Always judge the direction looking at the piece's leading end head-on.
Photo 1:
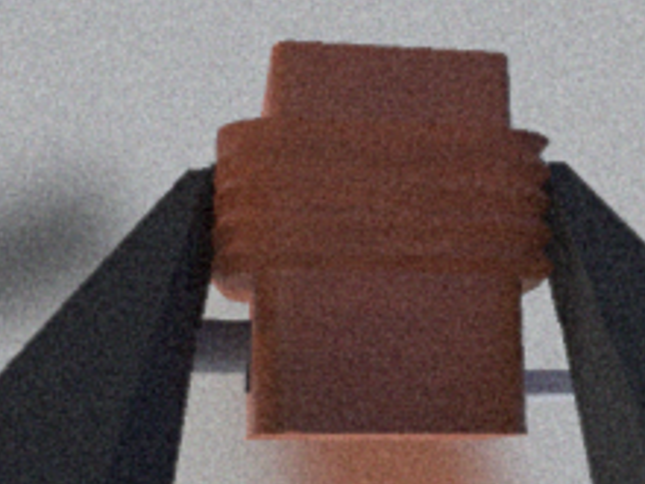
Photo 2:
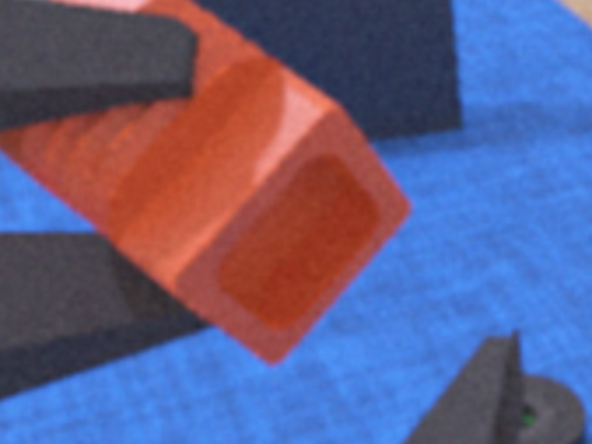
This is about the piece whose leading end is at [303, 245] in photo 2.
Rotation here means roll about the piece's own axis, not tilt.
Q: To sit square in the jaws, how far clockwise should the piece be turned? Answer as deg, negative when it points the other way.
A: +8.9

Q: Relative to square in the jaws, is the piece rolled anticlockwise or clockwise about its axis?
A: Anticlockwise
